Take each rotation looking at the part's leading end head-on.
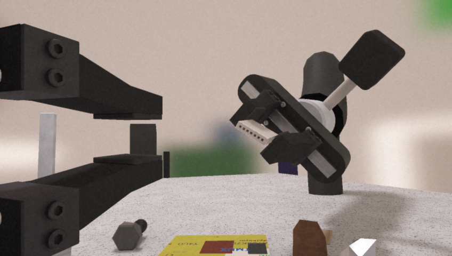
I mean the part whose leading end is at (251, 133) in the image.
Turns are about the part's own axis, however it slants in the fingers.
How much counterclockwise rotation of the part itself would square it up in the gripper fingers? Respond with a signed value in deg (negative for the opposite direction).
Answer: -16
